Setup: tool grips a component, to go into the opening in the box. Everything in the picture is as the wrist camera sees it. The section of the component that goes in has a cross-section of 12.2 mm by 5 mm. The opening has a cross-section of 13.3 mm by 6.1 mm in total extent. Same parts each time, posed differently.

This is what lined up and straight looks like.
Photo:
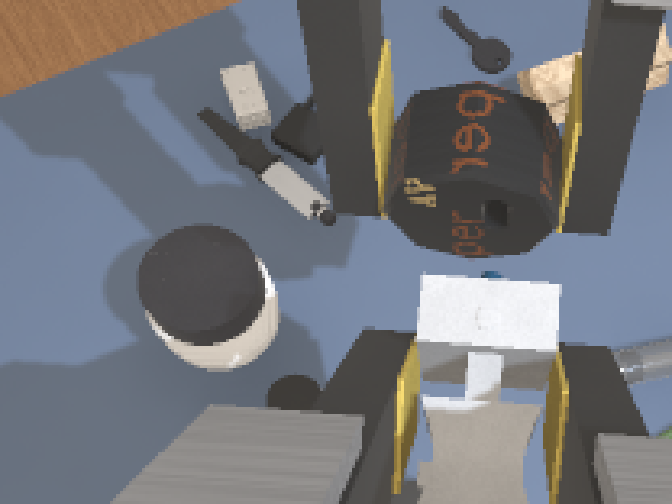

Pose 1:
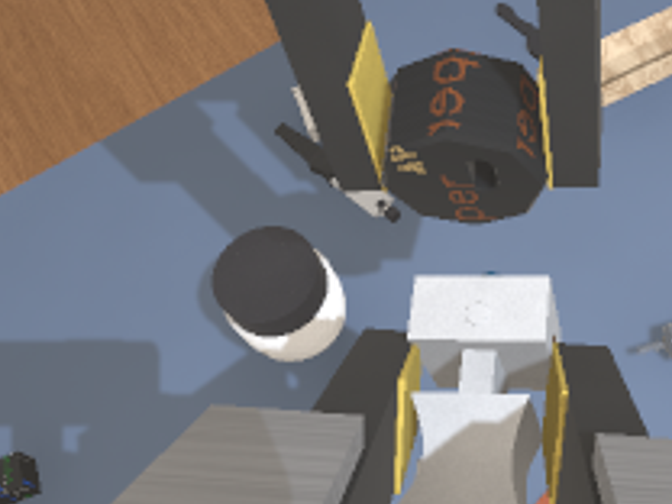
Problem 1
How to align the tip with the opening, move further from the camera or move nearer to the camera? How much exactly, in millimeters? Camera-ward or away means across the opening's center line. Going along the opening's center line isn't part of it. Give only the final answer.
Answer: Further, 3.0 mm
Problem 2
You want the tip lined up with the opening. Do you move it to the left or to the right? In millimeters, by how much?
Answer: Left, 4.8 mm
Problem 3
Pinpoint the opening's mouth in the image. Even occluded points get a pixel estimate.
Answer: (482, 176)
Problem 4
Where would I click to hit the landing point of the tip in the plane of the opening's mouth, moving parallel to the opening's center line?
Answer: (503, 171)
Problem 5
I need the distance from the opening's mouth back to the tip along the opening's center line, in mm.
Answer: 29.4 mm

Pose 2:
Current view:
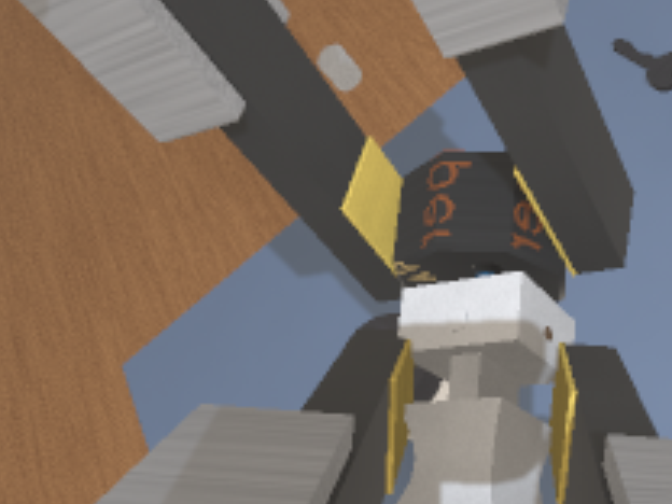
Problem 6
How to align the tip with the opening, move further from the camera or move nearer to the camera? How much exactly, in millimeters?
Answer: Further, 0.5 mm
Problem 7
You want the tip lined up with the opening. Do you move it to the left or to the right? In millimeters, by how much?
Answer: Right, 0.1 mm
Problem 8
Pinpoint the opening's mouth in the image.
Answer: (494, 276)
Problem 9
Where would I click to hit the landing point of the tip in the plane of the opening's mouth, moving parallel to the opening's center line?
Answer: (494, 275)
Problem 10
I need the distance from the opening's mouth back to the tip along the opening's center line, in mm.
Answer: 1.8 mm

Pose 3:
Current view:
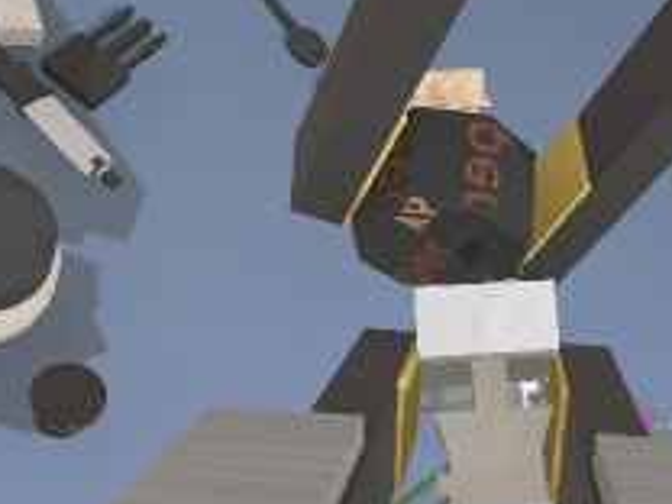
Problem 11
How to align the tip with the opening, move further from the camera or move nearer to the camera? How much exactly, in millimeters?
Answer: Nearer, 1.1 mm
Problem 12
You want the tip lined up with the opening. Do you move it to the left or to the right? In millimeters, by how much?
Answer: Left, 2.3 mm
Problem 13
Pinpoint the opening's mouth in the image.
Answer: (472, 252)
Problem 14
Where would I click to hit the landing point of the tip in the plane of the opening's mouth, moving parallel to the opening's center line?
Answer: (482, 255)
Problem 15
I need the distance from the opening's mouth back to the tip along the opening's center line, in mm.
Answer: 6.5 mm

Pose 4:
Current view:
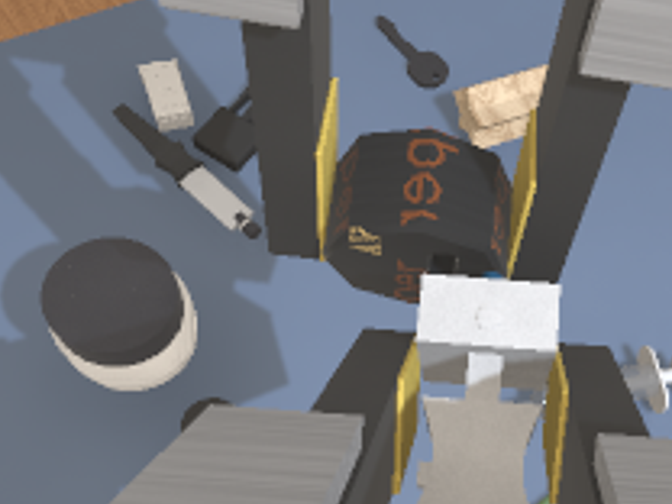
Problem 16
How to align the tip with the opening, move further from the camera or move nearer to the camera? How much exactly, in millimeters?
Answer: Nearer, 2.1 mm
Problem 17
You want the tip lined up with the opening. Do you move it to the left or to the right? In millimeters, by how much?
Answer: Left, 11.2 mm
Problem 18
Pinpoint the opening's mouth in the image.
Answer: (443, 267)
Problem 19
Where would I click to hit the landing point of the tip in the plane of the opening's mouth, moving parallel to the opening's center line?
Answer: (491, 275)
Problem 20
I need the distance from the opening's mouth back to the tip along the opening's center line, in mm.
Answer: 1.7 mm

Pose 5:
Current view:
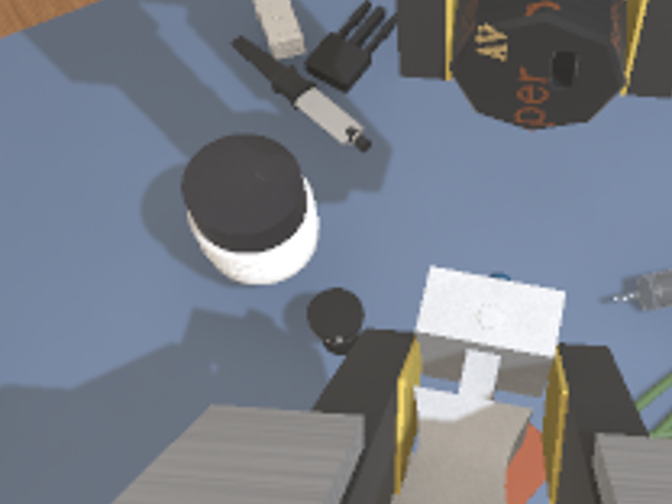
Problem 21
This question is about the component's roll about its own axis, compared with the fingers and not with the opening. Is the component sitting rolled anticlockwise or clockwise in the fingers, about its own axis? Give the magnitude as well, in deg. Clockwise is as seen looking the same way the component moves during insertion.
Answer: 0°
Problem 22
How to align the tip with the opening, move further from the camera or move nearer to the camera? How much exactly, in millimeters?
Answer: Nearer, 9.3 mm
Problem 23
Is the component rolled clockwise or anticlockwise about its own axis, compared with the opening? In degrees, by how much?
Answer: 0°
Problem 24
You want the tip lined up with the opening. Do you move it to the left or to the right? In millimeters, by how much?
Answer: Right, 11.8 mm
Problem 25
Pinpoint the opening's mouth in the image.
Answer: (564, 71)
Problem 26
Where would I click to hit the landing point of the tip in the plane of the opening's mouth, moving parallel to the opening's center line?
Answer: (513, 94)
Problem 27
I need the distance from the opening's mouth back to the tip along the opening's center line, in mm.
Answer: 51.3 mm

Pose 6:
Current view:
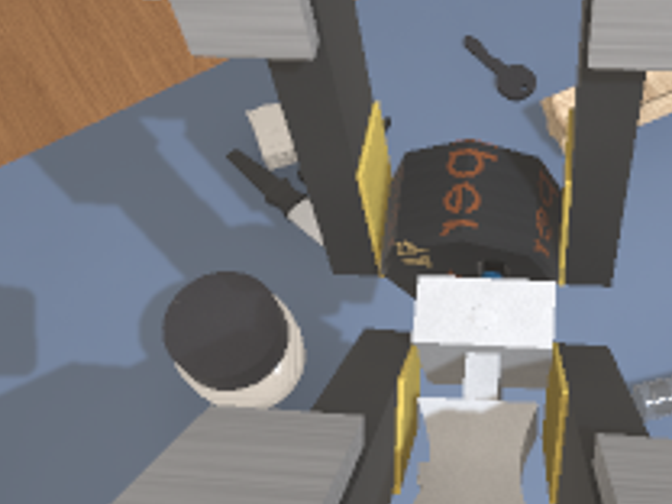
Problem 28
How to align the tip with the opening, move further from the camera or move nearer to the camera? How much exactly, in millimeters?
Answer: Further, 0.1 mm
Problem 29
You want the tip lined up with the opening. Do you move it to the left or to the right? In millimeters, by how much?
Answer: Right, 0.1 mm
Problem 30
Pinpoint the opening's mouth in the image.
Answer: (492, 273)
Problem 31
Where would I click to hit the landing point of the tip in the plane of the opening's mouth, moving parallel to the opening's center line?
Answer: (492, 273)
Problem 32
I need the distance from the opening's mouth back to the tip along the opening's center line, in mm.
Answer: 2.3 mm
